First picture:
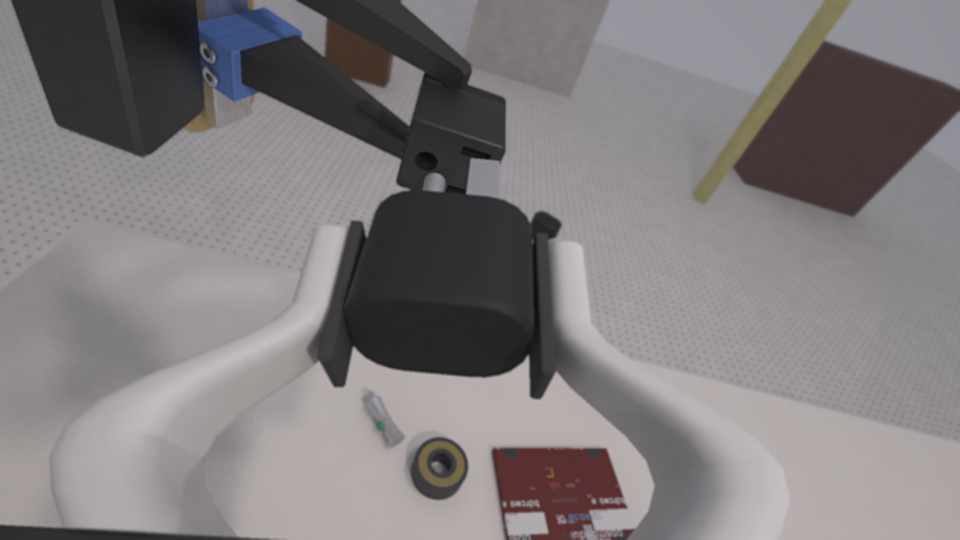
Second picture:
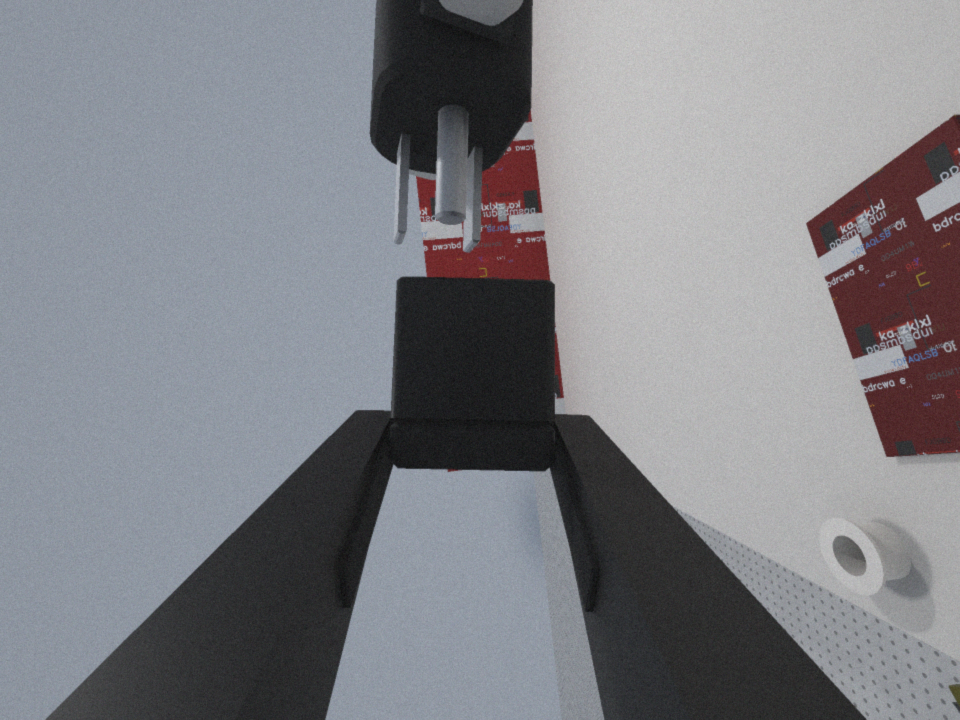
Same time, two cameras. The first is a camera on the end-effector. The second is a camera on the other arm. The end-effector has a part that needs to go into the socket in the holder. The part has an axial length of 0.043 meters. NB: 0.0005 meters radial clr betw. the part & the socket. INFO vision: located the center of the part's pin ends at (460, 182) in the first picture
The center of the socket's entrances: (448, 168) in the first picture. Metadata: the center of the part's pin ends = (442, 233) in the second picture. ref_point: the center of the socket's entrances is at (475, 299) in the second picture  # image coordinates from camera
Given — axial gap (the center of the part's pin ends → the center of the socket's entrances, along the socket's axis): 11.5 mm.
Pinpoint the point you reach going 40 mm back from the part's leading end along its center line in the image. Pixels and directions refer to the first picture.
(440, 326)
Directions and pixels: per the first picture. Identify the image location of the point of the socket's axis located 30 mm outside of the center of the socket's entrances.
(437, 254)
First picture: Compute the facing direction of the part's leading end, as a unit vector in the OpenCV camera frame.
[0.07, -0.75, 0.65]
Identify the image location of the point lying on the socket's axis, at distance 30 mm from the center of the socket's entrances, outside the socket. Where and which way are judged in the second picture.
(479, 121)
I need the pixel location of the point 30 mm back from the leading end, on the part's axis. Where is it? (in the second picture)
(447, 63)
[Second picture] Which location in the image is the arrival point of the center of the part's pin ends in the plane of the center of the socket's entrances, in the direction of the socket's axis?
(440, 301)
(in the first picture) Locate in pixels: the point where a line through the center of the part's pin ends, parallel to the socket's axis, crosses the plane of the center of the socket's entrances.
(463, 153)
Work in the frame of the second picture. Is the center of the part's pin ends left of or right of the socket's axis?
left
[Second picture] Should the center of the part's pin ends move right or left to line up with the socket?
right
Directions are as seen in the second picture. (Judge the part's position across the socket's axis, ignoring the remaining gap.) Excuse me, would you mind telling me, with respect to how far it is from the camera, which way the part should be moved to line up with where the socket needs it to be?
Nearer the camera
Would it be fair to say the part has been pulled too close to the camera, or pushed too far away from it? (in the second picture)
pushed
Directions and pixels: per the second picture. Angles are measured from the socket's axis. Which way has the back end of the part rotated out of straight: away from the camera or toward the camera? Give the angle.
Toward the camera, 1.5°
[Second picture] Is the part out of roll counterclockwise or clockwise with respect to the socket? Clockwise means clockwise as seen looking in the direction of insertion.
counterclockwise
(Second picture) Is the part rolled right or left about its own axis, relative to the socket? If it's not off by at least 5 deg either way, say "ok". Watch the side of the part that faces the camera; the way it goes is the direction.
right
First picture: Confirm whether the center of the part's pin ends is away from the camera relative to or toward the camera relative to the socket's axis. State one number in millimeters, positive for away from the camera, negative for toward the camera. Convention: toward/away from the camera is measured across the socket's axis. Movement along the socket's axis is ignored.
-5.1
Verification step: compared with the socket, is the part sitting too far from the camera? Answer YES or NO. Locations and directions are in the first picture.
NO
